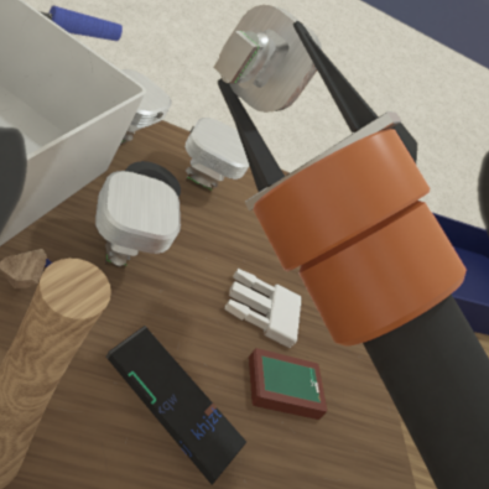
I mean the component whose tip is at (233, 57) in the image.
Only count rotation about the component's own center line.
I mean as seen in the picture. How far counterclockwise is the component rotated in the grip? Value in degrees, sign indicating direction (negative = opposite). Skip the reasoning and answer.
19.6
